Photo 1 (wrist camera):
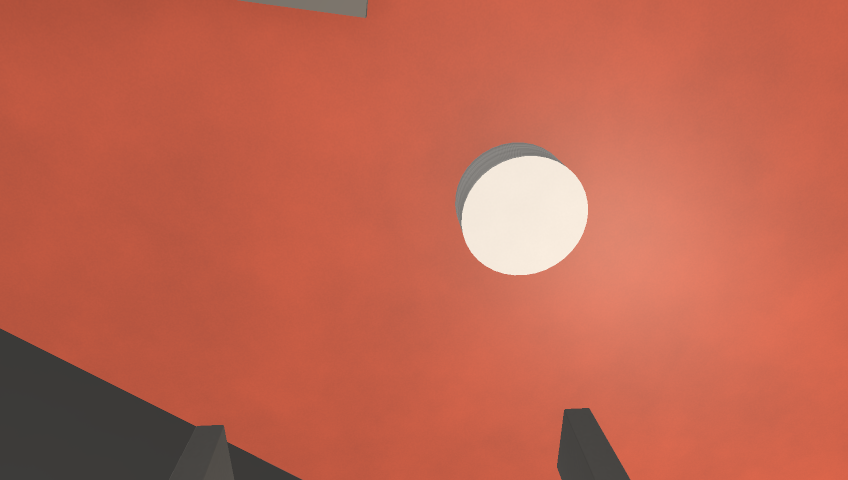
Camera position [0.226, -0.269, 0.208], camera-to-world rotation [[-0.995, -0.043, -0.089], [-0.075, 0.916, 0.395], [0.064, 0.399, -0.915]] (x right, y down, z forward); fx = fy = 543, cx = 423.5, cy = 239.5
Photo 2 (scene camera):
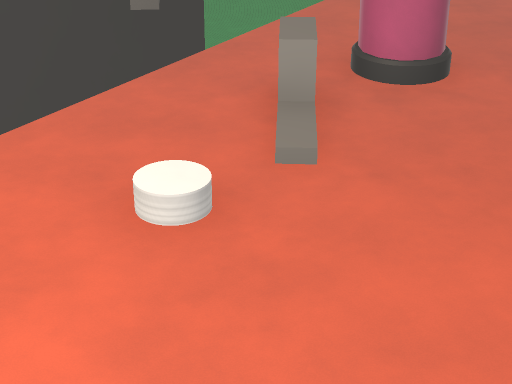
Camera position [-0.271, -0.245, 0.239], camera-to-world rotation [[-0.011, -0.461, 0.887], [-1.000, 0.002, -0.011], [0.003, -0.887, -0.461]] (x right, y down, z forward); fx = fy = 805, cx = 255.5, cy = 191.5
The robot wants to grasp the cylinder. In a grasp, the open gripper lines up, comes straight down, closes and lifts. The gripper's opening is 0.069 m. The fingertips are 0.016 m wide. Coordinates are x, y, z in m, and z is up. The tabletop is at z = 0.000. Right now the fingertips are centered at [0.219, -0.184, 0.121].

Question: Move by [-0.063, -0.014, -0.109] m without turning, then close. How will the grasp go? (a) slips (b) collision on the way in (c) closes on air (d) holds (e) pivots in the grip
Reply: b

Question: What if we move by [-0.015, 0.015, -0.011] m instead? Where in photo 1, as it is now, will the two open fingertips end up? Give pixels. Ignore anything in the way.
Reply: [311, 470] and [596, 455]
